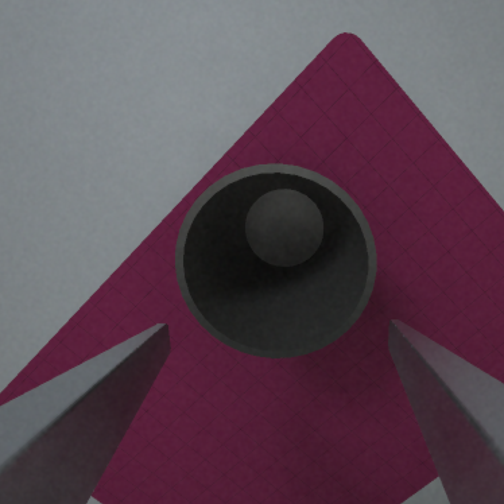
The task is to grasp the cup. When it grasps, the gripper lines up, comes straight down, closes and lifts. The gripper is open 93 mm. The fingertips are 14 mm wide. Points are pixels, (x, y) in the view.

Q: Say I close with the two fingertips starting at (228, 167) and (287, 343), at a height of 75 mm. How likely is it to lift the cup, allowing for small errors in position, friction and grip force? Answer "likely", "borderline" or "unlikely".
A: likely
